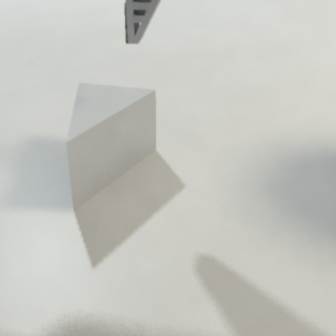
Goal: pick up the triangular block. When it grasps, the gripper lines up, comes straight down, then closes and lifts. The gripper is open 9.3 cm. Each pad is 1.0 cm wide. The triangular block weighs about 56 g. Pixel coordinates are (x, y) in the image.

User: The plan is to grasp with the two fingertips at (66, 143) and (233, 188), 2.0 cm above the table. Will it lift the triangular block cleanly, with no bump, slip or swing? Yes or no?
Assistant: Yes
